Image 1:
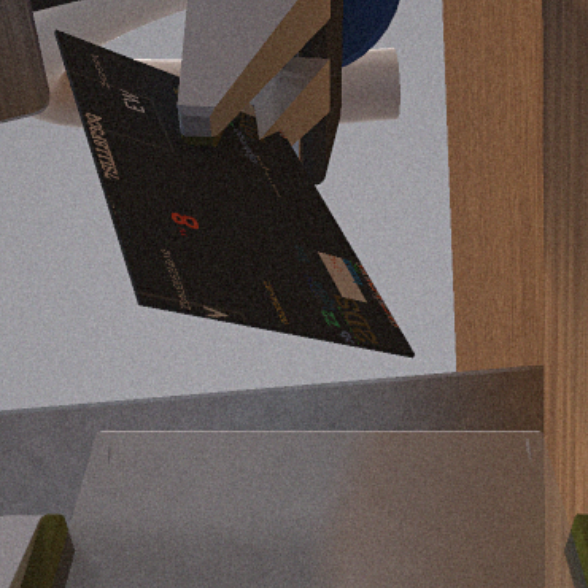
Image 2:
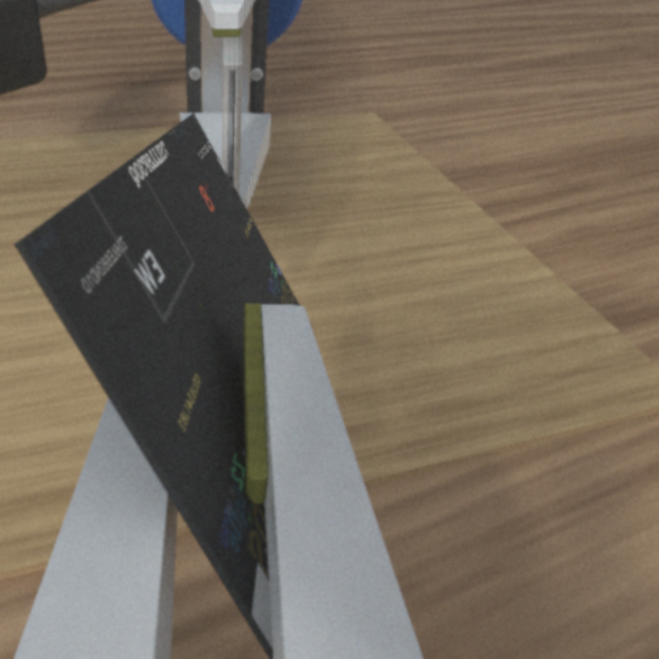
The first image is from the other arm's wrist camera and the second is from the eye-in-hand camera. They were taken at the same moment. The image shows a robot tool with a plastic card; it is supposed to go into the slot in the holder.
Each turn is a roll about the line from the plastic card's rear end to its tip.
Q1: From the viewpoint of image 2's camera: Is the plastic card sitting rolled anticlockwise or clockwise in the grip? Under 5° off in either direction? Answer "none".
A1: anticlockwise

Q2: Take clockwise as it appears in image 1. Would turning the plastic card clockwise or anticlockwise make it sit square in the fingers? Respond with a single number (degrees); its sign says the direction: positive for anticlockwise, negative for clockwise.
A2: +29.6

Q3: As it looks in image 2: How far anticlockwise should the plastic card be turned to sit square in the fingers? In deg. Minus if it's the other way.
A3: -29.6
